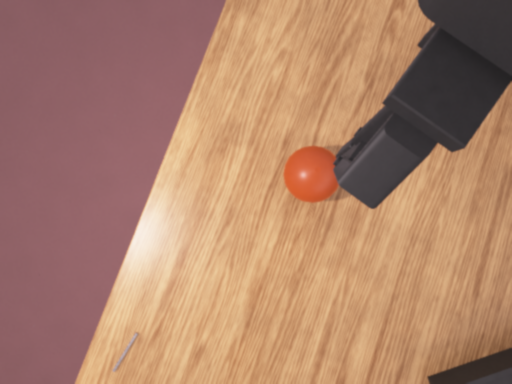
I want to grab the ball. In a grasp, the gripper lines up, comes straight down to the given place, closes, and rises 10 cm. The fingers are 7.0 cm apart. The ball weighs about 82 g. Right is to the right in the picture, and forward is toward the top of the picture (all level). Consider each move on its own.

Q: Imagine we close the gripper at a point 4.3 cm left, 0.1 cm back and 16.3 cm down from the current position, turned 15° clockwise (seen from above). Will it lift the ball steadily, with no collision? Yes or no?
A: No

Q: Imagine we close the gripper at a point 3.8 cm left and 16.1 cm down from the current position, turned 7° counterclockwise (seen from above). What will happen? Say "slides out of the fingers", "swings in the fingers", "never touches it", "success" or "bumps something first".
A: slides out of the fingers

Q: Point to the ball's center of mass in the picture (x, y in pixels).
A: (311, 174)

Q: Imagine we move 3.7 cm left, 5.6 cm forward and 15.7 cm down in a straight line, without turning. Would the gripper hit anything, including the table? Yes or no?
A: No

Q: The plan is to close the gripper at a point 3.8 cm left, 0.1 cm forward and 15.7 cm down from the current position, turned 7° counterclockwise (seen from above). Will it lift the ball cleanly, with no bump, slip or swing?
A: No.

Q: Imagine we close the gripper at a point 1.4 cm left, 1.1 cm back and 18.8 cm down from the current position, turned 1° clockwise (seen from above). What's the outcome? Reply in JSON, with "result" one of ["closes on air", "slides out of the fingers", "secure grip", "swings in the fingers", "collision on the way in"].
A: {"result": "secure grip"}

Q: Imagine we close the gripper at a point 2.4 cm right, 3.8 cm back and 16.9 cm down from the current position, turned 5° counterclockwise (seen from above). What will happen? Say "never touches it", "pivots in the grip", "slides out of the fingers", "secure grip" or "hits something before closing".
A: never touches it

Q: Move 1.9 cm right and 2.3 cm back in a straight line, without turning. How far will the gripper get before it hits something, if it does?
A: All the way

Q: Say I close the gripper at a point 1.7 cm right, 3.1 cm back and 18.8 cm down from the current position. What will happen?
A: A finger catches its edge, and pushes it aside.

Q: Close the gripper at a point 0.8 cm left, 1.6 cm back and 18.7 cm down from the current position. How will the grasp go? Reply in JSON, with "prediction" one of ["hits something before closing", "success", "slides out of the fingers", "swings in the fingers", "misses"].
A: {"prediction": "success"}
